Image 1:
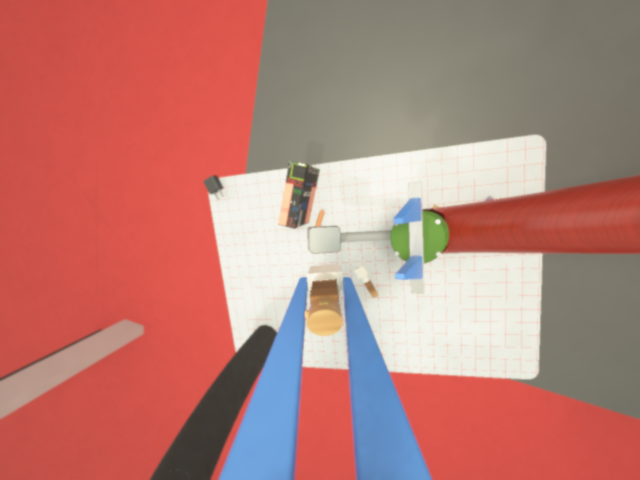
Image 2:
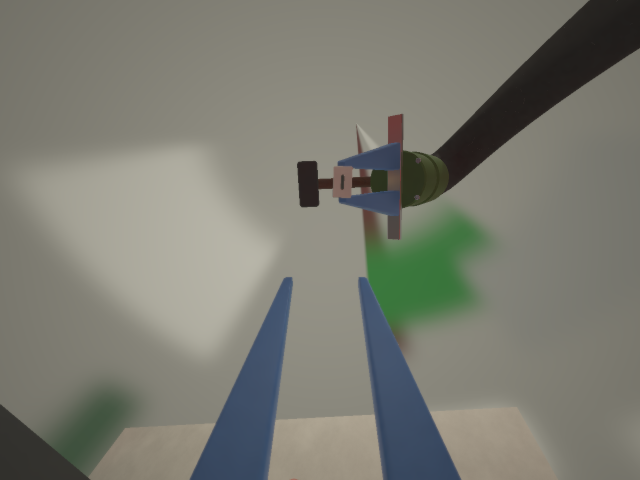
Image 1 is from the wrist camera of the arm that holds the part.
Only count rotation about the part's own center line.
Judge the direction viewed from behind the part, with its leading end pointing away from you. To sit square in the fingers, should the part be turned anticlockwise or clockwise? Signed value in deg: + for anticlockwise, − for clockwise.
-5
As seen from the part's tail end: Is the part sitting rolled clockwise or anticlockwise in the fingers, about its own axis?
anticlockwise
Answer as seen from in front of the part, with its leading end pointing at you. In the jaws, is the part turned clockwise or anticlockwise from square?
clockwise
